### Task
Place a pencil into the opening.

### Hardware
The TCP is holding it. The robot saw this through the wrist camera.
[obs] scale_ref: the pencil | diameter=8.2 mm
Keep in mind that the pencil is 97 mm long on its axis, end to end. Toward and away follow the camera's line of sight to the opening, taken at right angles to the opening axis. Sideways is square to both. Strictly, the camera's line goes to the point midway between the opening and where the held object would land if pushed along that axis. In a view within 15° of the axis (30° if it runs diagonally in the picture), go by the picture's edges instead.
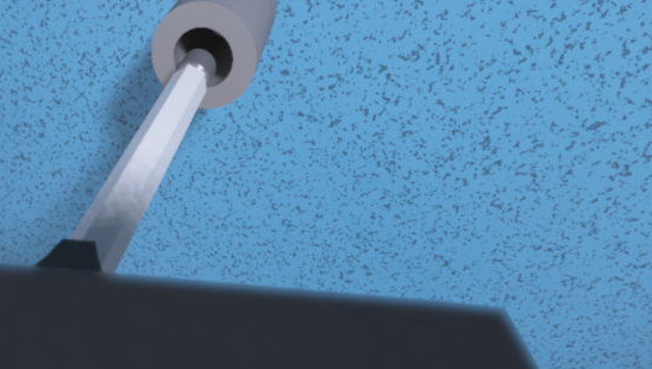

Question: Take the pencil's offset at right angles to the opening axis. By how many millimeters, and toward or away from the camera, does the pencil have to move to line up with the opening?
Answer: 1.6 mm toward the camera.
